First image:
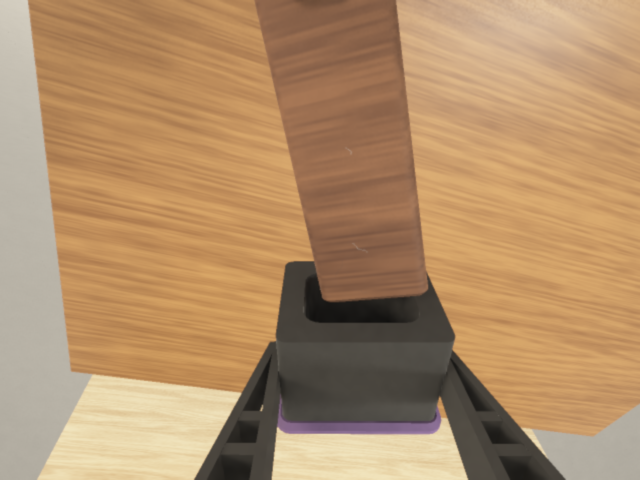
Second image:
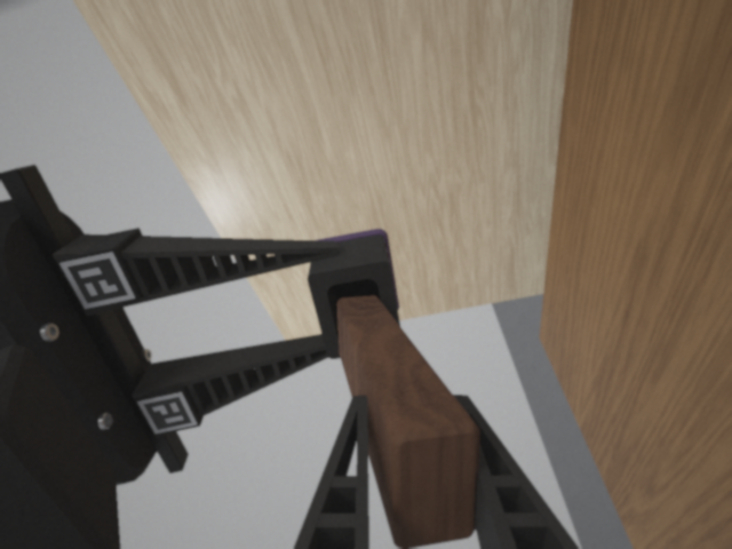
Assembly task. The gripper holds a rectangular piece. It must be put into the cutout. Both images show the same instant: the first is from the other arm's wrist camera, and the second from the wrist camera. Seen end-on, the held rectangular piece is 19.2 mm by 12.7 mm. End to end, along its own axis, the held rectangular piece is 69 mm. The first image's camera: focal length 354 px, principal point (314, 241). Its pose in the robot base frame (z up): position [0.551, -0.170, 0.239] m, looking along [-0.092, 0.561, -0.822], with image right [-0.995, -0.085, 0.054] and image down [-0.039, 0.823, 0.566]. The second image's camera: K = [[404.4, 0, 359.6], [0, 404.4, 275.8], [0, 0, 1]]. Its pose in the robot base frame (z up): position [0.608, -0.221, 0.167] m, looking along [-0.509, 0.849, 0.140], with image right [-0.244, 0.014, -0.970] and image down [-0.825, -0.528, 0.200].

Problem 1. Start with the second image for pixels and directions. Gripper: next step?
Swing the rectangular piece's rear end 8° left and 13° farther from the camera, pivoting on its tip. Turn it 10° counterclockwise, as seen from its rear end. Shift the rectangular piece 3 mm closer to the camera. Then push it straight in.
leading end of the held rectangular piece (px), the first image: (375, 284)
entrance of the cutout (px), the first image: (359, 295)
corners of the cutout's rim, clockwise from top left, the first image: (305, 273), (405, 272), (423, 322), (302, 322)
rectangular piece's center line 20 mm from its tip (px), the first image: (358, 184)
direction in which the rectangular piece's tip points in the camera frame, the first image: [0.21, 0.92, 0.34]
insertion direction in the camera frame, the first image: [0.01, 0.86, 0.51]
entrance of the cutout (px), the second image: (357, 313)
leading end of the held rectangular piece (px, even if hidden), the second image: (358, 326)
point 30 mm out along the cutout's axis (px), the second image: (360, 377)
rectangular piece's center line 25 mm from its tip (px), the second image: (375, 360)
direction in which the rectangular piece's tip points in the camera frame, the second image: [-0.16, -0.22, 0.96]
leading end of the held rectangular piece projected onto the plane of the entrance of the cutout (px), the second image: (358, 321)
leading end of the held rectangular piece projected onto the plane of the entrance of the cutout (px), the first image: (373, 296)
